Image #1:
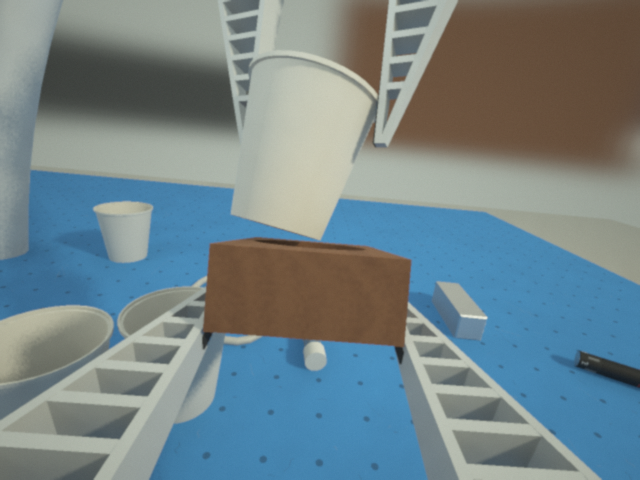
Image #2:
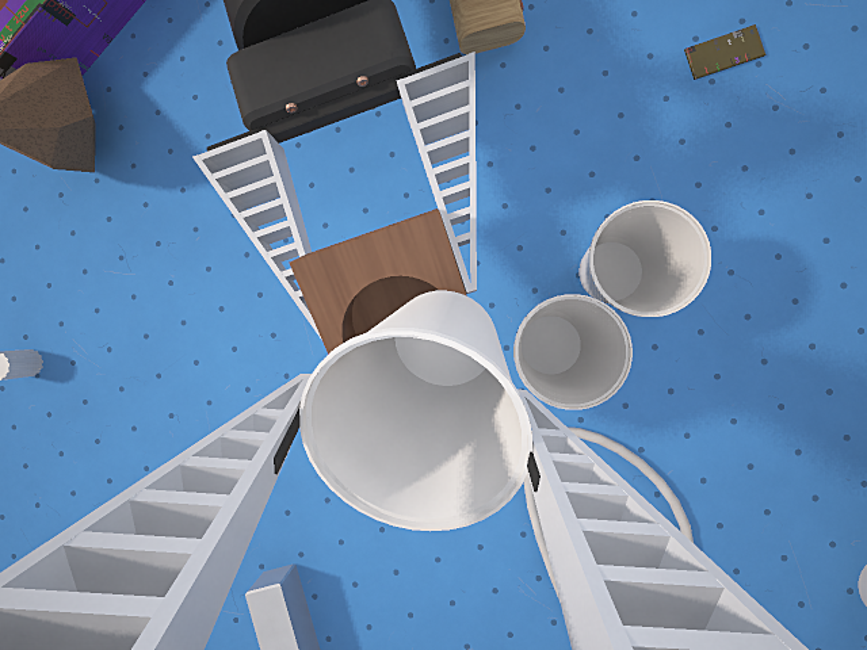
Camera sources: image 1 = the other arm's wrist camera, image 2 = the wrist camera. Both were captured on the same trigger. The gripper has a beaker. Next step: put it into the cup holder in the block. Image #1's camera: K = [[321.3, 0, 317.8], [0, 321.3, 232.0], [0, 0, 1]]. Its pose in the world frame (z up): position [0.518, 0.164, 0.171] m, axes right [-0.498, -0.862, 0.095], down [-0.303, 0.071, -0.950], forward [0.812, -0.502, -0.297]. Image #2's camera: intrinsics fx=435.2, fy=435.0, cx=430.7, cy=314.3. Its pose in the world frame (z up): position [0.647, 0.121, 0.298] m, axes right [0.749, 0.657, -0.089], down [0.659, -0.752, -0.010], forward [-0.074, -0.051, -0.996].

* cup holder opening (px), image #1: (310, 244)
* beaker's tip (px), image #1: (276, 227)
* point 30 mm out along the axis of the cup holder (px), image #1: (316, 174)
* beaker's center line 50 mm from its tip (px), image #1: (307, 121)
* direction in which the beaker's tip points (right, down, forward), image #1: [-0.28, 0.96, -0.03]
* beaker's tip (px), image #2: (444, 340)
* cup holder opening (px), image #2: (400, 333)
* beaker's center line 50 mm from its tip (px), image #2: (420, 412)
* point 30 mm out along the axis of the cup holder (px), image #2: (396, 360)
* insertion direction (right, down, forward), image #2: [-0.02, -0.26, 0.97]
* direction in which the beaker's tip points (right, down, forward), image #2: [0.16, -0.35, 0.92]
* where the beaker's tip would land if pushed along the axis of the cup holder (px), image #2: (443, 335)
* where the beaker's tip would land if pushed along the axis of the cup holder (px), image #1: (275, 241)
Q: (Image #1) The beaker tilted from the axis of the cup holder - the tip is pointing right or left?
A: left
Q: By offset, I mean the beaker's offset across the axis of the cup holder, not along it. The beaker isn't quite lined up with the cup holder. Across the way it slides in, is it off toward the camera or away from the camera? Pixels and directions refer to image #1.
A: away
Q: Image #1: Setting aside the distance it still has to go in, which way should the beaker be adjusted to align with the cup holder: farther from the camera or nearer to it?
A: Nearer
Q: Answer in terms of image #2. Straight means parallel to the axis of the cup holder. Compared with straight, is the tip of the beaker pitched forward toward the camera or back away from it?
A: The tip is pitched forward toward the camera.
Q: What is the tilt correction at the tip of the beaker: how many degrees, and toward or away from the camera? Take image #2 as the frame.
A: 6° away from the camera
